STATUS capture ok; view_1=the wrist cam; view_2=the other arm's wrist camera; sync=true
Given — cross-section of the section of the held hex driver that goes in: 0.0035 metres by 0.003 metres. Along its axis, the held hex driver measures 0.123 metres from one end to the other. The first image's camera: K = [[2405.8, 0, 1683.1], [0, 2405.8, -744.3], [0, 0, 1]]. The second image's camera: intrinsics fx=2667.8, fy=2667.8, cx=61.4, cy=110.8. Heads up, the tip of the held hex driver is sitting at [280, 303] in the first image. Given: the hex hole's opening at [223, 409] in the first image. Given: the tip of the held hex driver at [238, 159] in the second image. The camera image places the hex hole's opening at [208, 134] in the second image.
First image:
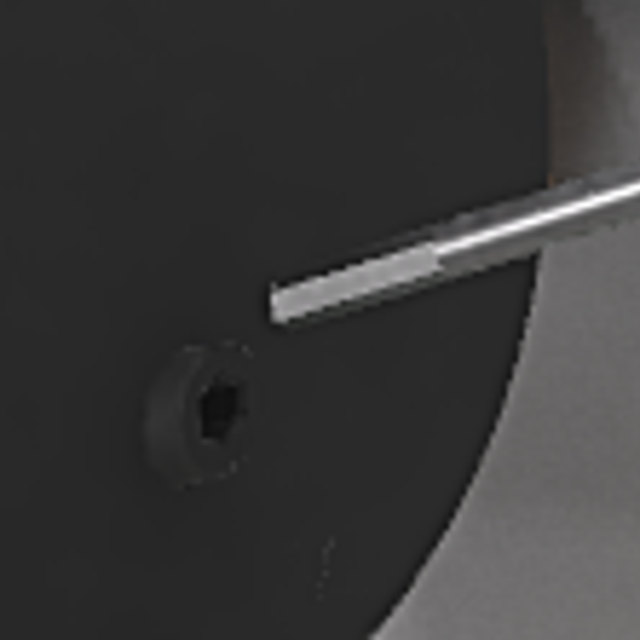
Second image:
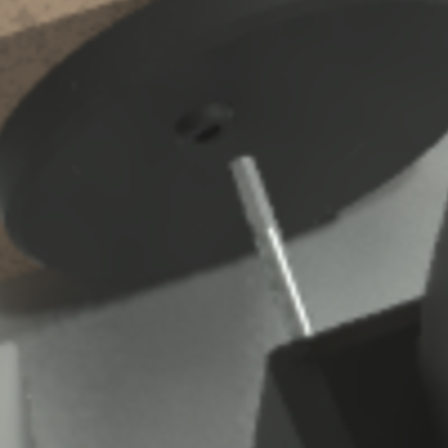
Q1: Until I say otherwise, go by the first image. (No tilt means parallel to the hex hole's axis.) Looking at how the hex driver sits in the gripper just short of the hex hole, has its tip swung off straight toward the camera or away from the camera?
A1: Its tip has swung 11.2° toward the camera.
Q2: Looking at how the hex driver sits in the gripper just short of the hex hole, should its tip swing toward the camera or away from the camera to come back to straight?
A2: Its tip should swing 11.2° away from the camera.
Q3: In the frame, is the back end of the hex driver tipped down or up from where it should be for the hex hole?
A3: up
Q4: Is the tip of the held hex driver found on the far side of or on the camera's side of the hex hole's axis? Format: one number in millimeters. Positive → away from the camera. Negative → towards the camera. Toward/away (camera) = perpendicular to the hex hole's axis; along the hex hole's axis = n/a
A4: 1
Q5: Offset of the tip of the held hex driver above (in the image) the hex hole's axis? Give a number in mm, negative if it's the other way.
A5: 6
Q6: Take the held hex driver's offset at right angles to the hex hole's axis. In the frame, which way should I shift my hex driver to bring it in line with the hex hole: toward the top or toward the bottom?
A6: bottom
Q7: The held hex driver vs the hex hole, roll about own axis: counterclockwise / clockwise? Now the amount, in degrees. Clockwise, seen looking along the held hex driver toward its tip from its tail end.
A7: Hard to tell from this view: probably between 22.0° clockwise and 12.0° counterclockwise. I'd look again from closer, or from another side.
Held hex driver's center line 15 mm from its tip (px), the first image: [529, 224]
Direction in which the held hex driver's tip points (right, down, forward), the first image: [-0.95, 0.26, -0.16]
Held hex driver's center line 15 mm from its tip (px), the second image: [278, 267]
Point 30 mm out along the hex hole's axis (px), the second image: [299, 339]
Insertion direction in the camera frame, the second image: [-0.35, -0.83, 0.43]
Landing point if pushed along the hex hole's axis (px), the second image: [231, 142]
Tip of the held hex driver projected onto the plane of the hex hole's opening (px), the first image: [242, 309]
